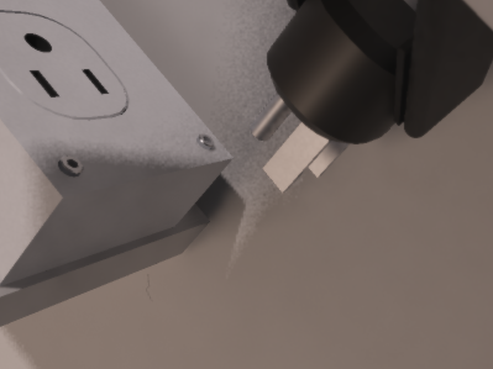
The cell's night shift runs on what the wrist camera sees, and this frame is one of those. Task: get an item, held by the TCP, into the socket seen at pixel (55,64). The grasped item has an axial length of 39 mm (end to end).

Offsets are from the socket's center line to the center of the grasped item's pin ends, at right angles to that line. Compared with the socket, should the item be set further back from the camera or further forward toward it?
Further back
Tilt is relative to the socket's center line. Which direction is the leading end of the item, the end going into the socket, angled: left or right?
right
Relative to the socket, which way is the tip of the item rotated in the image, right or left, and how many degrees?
Right, 2 degrees
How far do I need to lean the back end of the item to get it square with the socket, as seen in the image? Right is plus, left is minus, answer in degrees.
2°
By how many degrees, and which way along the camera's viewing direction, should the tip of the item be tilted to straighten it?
6° toward the camera
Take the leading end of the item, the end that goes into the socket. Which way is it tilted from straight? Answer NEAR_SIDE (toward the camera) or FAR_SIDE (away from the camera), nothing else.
FAR_SIDE
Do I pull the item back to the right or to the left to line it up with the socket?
left
